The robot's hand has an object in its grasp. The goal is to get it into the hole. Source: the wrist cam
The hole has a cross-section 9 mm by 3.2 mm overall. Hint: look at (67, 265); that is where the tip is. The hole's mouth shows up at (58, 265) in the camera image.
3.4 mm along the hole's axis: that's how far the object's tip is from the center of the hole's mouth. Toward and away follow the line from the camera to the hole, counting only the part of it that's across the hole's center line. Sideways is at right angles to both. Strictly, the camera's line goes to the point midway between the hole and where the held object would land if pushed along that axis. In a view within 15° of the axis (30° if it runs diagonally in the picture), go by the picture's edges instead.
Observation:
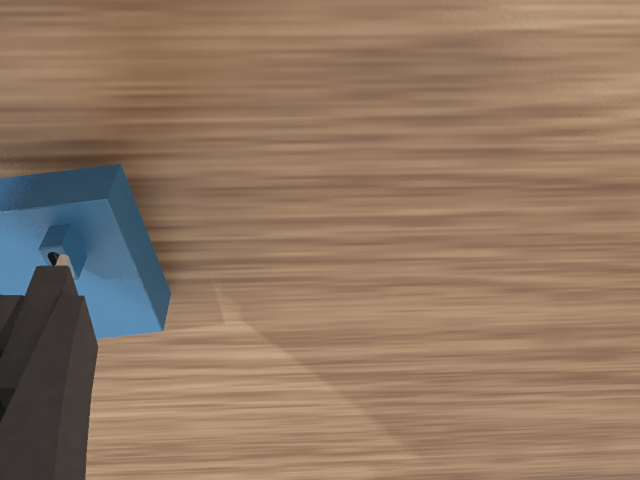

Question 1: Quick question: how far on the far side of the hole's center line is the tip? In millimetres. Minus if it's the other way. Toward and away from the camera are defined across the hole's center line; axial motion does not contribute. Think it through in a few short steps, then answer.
Tip at (67, 265), hole at (58, 265)
Gap along the axis ≈ 3.4 mm
Pushed straight in, it lands at (70, 256)
Its miss has a component of 12.1 px towards the camera
Scale that way ≈ 2.79 px/mm
Offset = 12.1 / 2.79 = 4.3 mm
Answer: -4.3
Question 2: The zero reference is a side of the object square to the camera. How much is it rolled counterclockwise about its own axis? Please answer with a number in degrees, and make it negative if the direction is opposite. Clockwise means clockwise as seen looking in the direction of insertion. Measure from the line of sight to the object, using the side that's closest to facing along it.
24
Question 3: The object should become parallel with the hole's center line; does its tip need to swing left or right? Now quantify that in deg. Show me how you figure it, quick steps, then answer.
Tip at (67, 265)
10 mm back along its center line: (57, 295)
If it were straight, that would be at (55, 293)
The difference has a component of 2.5 px right
At about 4.51 px/mm, that's 2.5 / 4.51 = 0.6 mm
Its rear end leans asin(0.6 / 10) = 3° that way, so its tip points left
Answer: 3° right
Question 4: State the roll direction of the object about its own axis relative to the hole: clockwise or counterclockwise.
Clockwise
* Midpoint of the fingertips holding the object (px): (51, 317)
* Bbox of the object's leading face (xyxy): [59, 253, 74, 276]
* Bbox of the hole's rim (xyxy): [47, 252, 69, 277]
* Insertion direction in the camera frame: [-0.05, -0.64, 0.77]
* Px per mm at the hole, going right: 4.2
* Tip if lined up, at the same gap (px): (54, 274)
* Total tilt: 4°
